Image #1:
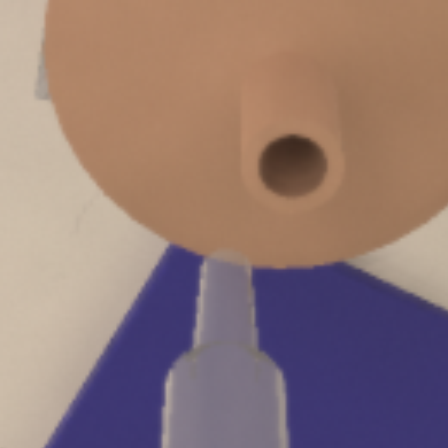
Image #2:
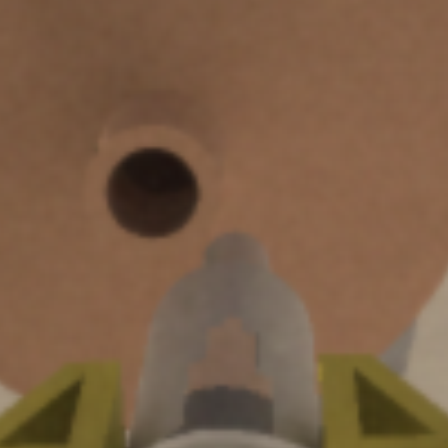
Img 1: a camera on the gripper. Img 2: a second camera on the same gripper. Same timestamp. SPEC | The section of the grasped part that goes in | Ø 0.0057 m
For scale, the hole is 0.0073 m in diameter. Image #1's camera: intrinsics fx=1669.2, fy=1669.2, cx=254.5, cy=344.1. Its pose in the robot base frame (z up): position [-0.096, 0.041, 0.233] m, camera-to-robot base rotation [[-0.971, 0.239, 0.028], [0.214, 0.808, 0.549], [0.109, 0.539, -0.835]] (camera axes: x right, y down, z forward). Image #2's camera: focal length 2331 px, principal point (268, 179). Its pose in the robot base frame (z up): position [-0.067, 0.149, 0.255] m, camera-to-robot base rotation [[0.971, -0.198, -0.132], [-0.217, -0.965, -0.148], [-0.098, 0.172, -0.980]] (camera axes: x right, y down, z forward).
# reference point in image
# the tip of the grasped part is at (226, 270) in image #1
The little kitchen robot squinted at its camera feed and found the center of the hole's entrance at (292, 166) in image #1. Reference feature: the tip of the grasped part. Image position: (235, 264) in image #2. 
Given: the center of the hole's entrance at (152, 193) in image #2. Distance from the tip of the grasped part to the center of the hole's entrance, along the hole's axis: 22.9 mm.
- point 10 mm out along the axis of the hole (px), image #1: (295, 210)
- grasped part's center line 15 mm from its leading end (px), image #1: (225, 356)
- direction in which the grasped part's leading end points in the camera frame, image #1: [-0.01, -0.53, 0.85]
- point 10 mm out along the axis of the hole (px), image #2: (145, 220)
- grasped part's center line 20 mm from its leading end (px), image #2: (231, 340)
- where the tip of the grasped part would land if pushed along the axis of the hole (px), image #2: (239, 197)
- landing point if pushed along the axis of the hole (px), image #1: (227, 163)

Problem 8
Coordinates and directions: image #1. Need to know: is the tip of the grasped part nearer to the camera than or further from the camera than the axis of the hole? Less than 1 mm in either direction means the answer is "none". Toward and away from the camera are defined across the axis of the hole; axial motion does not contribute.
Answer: none

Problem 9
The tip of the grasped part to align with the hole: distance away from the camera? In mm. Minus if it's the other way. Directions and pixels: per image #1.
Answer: +0.5

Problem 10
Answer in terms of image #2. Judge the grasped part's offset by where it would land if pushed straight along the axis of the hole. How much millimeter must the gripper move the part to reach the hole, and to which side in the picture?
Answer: 6.8 mm to the left
